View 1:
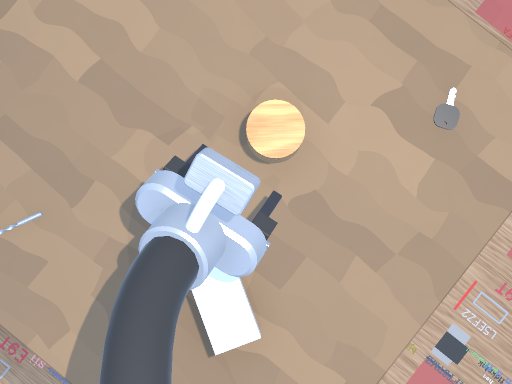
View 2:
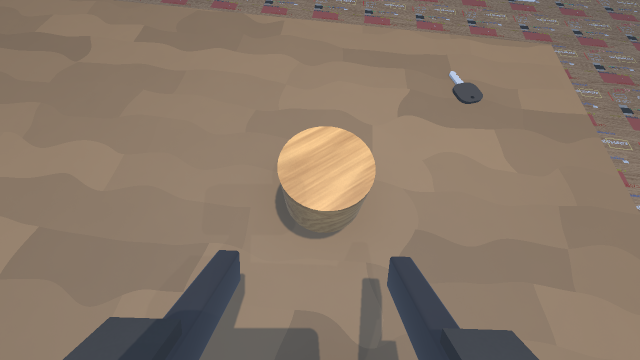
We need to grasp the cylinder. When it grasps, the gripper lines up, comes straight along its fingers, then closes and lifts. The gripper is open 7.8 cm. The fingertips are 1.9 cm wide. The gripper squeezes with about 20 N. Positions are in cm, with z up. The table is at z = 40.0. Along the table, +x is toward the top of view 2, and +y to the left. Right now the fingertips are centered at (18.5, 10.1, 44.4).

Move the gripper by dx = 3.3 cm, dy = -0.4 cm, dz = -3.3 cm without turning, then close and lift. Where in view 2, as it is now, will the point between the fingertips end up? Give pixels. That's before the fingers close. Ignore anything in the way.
(320, 224)

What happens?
A finger catches its edge, and pushes it aside.

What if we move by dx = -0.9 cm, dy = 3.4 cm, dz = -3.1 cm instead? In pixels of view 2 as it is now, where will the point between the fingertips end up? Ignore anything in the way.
(260, 288)

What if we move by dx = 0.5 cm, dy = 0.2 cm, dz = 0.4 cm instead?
(311, 256)

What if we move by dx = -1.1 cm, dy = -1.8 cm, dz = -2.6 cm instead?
(343, 292)

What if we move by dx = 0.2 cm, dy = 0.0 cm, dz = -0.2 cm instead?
(314, 263)

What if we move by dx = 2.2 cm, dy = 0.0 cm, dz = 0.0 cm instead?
(314, 227)
